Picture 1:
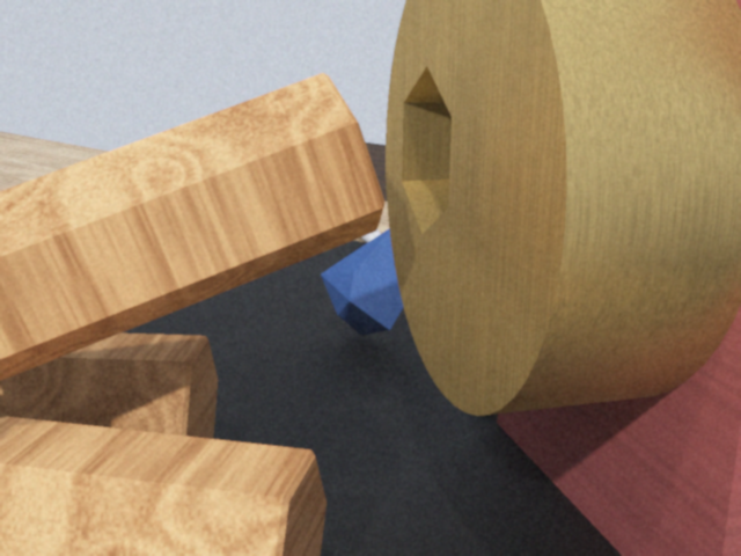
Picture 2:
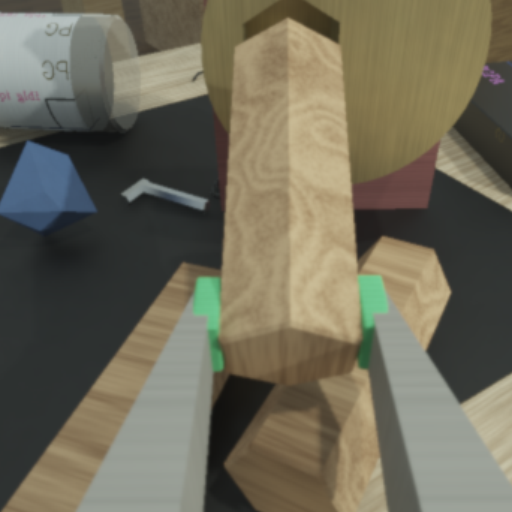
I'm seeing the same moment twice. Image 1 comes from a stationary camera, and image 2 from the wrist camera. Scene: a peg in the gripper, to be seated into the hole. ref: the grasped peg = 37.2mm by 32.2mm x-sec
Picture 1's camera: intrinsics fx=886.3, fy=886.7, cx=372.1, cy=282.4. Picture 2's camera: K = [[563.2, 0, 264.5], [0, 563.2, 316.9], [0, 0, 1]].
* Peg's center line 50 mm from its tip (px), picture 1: (138, 236)
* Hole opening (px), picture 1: (424, 152)
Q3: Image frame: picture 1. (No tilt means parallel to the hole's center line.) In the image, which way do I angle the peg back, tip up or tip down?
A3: Tip down
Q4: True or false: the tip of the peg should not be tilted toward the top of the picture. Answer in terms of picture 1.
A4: True
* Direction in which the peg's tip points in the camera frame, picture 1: [0.92, -0.37, 0.14]
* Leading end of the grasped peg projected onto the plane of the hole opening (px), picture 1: (422, 151)
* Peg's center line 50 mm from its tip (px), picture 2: (288, 192)
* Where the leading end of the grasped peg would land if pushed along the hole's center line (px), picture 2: (286, 53)
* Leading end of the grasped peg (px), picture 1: (354, 152)
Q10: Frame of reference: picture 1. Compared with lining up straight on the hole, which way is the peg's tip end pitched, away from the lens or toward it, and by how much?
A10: Toward the lens, 3.9°
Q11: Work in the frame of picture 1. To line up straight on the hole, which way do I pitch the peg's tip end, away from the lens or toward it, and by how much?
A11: Away from the lens, 3.9°
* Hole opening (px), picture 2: (290, 53)
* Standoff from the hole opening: 15.7 mm
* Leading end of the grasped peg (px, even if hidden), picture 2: (287, 70)
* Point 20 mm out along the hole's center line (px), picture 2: (292, 75)
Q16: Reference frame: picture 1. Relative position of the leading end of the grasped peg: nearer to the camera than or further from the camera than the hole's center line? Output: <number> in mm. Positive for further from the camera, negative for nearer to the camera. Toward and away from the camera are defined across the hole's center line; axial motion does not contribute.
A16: 1.5
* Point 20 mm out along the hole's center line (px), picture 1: (337, 154)
